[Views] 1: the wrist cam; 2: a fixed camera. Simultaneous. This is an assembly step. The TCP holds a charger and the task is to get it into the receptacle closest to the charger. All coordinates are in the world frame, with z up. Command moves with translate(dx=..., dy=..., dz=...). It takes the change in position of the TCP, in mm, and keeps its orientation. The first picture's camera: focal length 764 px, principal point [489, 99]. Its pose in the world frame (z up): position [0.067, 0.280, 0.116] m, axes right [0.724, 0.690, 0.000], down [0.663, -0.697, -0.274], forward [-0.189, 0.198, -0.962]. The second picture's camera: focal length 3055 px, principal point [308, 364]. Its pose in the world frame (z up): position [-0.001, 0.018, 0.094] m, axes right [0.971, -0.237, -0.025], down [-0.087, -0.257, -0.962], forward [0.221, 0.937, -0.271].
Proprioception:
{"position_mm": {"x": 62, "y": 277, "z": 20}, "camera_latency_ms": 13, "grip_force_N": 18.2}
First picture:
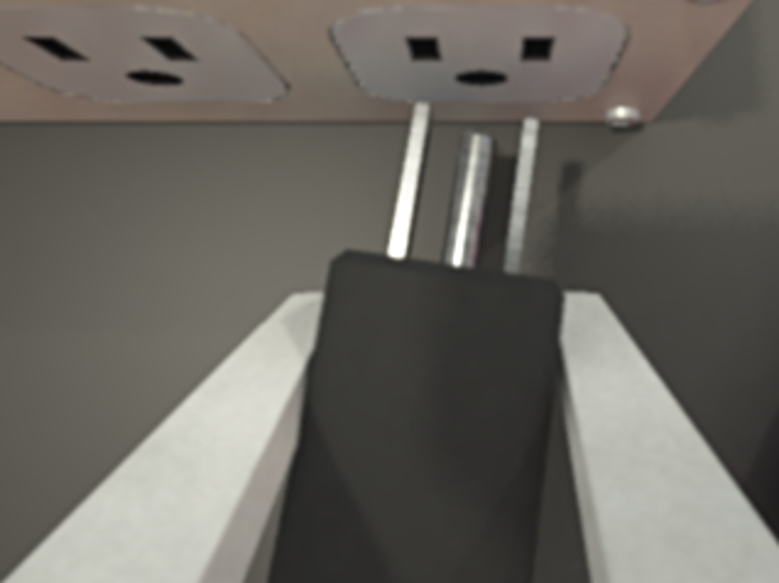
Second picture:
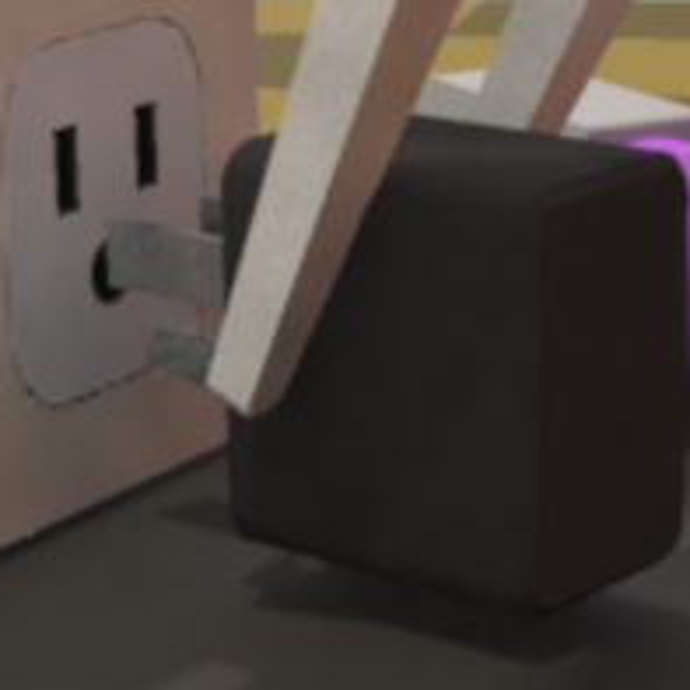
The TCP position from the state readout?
{"x": 62, "y": 277, "z": 20}
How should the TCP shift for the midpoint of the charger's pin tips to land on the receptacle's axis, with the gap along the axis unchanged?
translate(dx=0, dy=0, dz=7)
